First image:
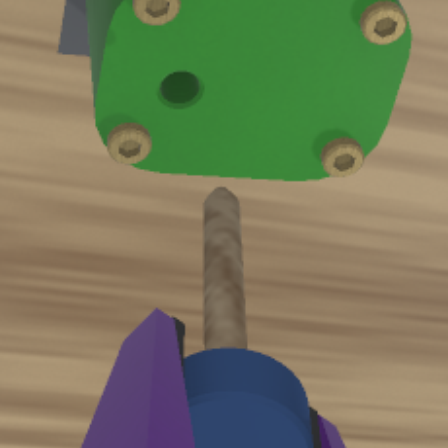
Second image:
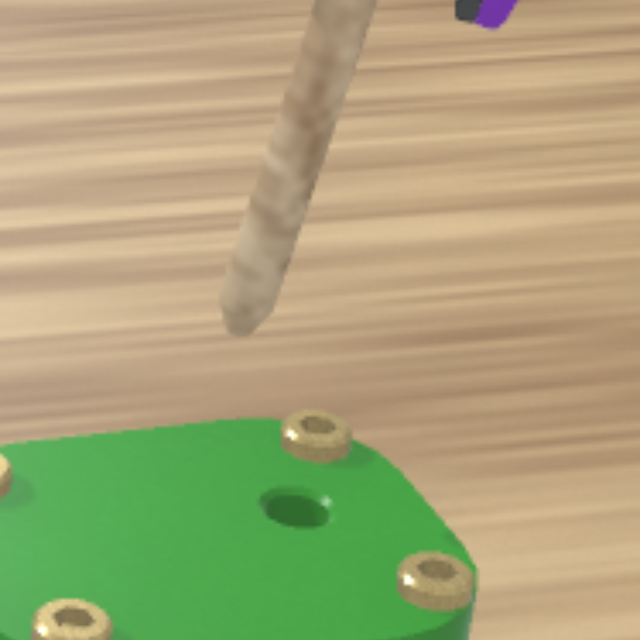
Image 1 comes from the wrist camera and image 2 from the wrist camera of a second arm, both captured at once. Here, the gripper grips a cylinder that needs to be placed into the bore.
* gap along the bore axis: 14 mm
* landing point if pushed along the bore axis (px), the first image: [207, 126]

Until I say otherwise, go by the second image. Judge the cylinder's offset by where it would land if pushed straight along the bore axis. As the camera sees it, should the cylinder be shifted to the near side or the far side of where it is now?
the near side

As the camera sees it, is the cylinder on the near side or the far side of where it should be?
the far side

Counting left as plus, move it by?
-7 mm
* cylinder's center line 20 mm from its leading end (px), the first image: [224, 297]
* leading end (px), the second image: [236, 330]

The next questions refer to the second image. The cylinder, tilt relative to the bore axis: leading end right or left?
left

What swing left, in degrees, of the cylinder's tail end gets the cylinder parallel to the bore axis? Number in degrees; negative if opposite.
10
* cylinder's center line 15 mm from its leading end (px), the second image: [289, 171]
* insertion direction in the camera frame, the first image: [-0.12, -0.49, 0.87]
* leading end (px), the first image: [221, 193]
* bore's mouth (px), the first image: [180, 89]
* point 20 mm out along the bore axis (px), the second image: [328, 291]
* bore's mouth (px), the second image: [297, 507]
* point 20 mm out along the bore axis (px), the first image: [199, 188]
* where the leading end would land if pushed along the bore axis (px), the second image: [217, 477]
